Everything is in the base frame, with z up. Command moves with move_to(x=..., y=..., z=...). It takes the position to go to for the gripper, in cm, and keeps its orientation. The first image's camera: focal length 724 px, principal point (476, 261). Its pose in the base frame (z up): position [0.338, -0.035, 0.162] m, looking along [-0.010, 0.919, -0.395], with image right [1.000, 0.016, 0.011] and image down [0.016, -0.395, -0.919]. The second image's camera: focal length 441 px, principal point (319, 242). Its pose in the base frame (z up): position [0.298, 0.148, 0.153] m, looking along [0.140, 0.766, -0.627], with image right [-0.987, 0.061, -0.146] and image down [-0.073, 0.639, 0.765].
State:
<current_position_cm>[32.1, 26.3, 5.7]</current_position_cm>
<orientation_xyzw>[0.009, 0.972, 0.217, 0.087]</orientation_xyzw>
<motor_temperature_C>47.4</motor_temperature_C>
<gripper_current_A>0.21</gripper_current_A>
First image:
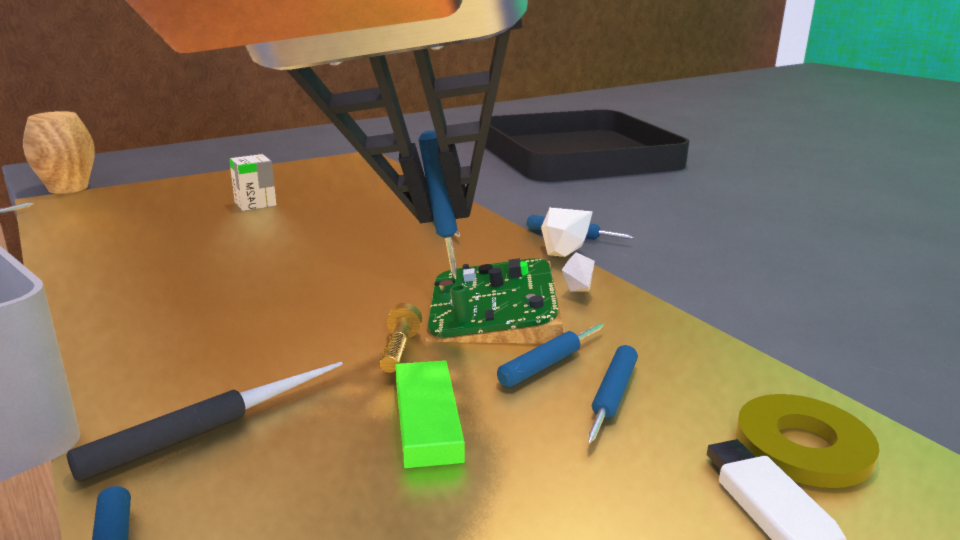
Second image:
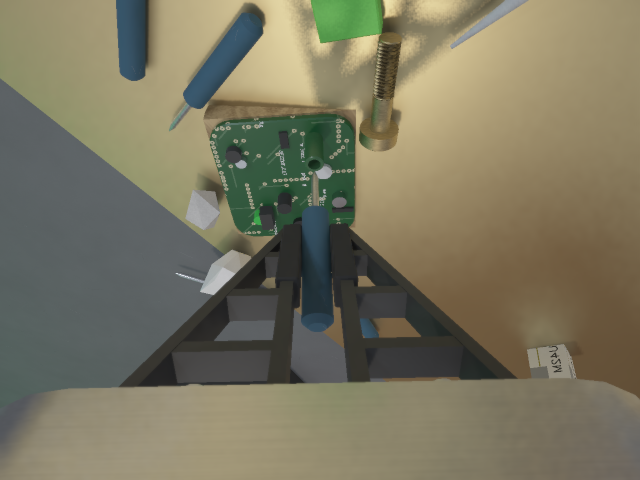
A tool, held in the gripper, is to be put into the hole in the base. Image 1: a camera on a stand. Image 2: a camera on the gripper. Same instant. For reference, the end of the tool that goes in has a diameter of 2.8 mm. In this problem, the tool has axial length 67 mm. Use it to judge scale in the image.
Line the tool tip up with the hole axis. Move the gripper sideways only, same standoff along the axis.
move_to(x=32.1, y=26.4, z=5.7)

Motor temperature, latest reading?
47.4 C

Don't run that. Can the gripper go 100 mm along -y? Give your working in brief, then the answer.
Now at [32.1, 26.3, 5.7]
Move by [0.0, -10.0, 0.0]
x: 32.1 + 0.0 = 32.1
y: 26.3 - 10.0 = 16.3
z: 5.7 + 0.0 = 5.7
Answer: move_to(x=32.1, y=16.3, z=5.7)
